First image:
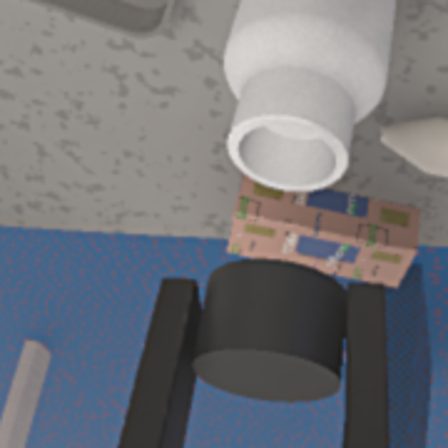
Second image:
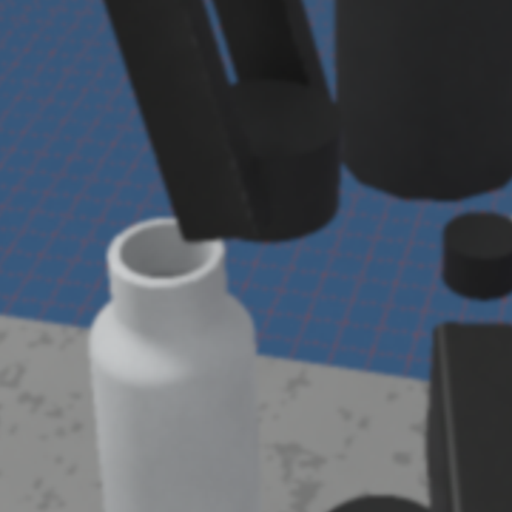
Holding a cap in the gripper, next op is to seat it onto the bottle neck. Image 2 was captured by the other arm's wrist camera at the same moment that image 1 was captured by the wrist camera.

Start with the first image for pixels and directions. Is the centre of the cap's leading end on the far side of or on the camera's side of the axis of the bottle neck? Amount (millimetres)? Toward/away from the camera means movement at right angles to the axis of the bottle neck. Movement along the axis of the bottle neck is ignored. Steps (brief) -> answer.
The first image: leading end at [277, 291], bottle neck at [286, 156]
The second image: leading end at [265, 201], bottle neck at [166, 250]
Let g be the gap along the axis, d the offset away from the first image's camera, and s the offset to the right in the first image
s ≈ 2.8 mm
In the first image it looks 22.9 mm out along the axis: 0.81 g + 0.59 d - 0.01 s = 22.9
In the second image it looks 6.7 mm out along the axis: 0.81 g - 0.35 d + 0.46 s = 6.7
Solving: g = 14.7 mm, d = 18.6 mm
Final answer: 18.6 mm to the far side
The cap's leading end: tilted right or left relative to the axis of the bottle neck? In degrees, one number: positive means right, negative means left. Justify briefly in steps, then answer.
Leading end at [277, 291]
10 mm back along its center line: [270, 345]
If it were straight, that would be at [268, 344]
The difference has a component of 2.5 px right
At about 6.04 px/mm, that's 2.5 / 6.04 = 0.4 mm
Its back end leans asin(0.4 / 10) = 2° that way, so its leading end points left
Final answer: -2
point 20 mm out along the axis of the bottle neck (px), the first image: [265, 263]
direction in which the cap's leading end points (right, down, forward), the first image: [0.08, -0.81, 0.59]
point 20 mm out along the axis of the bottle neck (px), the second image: [159, 151]
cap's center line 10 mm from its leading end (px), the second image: [266, 149]
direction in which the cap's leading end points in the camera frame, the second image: [-0.02, 0.89, 0.46]
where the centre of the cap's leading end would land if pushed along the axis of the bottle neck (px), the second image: [267, 275]
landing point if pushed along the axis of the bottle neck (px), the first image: [291, 220]
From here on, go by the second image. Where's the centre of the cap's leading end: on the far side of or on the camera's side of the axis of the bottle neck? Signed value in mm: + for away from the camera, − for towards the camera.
-8.5
